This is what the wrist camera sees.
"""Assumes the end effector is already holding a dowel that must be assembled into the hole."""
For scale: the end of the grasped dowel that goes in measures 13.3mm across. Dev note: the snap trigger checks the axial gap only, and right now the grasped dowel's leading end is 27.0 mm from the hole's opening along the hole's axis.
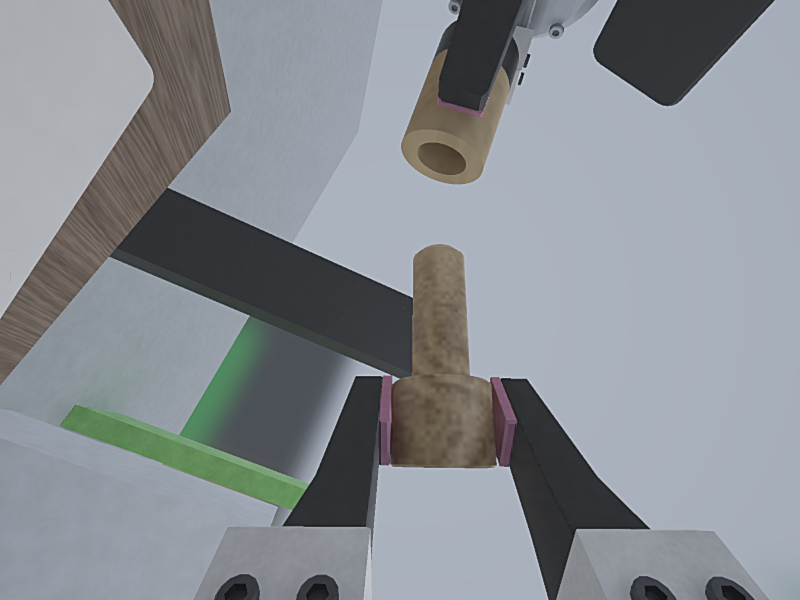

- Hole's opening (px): (441, 159)
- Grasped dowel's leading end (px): (438, 253)
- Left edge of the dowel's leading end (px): (420, 252)
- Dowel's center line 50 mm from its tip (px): (442, 457)
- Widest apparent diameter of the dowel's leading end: 37 px
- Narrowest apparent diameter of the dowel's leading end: 19 px
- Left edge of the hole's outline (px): (417, 151)
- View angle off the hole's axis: 59°
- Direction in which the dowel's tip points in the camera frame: [0.01, -0.92, 0.38]
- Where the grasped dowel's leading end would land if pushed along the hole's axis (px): (468, 165)
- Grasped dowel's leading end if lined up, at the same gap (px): (410, 246)
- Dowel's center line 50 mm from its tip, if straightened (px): (374, 441)

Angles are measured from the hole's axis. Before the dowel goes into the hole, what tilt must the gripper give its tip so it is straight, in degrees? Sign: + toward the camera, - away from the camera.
+14°

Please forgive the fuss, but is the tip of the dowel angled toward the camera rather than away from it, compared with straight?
No

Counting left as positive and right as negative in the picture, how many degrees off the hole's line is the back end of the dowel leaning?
-17°

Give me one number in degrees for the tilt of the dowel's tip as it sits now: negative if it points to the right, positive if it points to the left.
+17°

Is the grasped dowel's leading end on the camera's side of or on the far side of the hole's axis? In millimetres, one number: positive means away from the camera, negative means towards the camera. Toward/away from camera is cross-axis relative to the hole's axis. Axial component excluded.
-2
